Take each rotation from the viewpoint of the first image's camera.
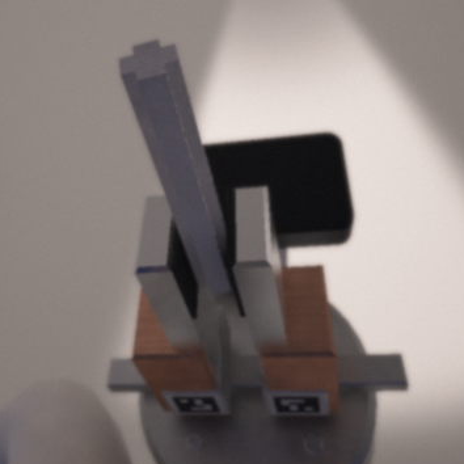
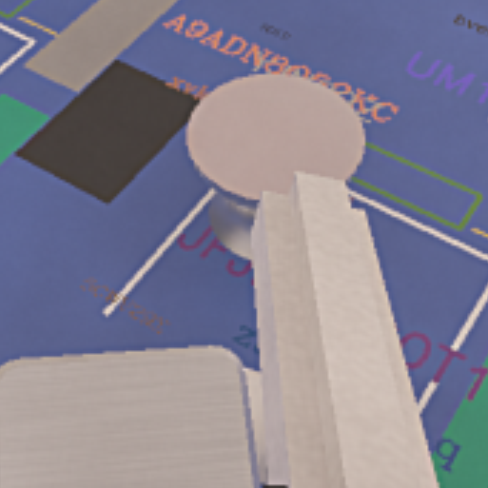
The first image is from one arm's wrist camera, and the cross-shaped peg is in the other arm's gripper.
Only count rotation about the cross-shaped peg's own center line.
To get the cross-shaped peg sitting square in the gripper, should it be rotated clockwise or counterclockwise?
Clockwise
